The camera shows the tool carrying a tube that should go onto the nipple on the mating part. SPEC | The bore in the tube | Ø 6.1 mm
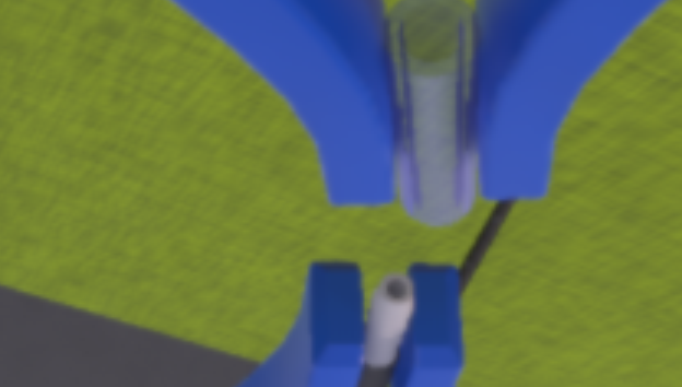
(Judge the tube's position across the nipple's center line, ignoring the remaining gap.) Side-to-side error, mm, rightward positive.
1.1 mm
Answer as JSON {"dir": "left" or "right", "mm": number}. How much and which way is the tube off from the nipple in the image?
{"dir": "right", "mm": 1.1}
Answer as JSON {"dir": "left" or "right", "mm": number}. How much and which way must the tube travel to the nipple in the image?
{"dir": "left", "mm": 1.1}
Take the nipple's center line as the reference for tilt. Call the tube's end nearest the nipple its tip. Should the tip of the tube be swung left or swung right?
It should be swung left.
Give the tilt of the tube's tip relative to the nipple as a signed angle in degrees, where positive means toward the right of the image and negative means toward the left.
+7°
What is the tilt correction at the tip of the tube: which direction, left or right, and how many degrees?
Left, 7°
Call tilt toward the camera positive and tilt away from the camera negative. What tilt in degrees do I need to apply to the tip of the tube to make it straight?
+12°
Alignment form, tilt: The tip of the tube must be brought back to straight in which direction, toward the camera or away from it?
The tip must be brought back 12° toward the camera.
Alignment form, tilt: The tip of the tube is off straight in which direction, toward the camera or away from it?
The tip is off straight by 12° away from the camera.
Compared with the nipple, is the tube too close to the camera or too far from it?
Too far
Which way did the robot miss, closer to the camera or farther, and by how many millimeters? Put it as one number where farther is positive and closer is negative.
+2.0 mm
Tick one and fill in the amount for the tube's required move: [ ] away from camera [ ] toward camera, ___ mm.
Toward camera, 2.0 mm
